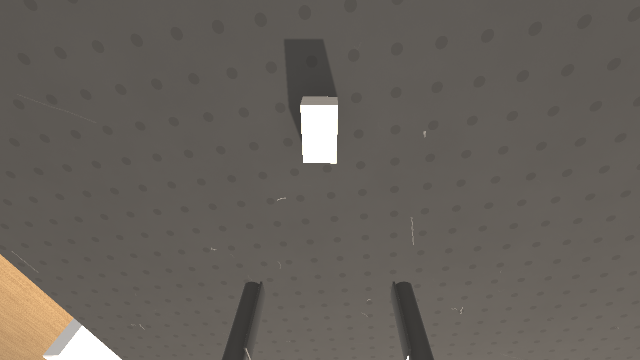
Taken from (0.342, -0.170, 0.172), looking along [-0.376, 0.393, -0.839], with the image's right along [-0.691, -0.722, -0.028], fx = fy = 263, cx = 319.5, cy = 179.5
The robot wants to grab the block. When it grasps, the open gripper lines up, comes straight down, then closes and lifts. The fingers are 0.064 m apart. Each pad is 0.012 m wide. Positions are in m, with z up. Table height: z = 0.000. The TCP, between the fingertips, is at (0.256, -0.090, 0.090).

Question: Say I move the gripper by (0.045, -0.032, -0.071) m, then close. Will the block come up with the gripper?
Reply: No

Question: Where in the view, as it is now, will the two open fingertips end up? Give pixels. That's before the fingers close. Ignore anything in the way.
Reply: (264, 133) and (368, 131)

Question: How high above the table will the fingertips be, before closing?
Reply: 0.019 m

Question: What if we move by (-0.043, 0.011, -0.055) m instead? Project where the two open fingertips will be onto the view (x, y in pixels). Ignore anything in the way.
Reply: (313, 255) and (398, 254)

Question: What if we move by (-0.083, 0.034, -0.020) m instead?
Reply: (326, 334) and (413, 335)
